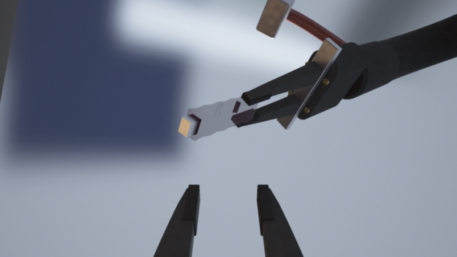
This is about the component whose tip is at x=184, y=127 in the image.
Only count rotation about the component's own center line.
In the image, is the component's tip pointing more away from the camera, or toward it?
toward

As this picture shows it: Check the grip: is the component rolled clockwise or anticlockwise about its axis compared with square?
anticlockwise

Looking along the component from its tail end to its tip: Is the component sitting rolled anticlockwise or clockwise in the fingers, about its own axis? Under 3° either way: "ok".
clockwise
